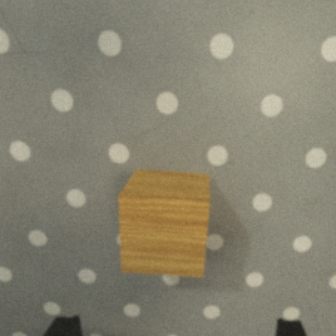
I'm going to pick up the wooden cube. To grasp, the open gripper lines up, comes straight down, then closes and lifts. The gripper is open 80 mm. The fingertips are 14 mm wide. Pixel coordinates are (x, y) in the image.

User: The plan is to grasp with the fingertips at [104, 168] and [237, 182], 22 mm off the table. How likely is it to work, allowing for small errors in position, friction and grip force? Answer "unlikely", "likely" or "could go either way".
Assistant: could go either way
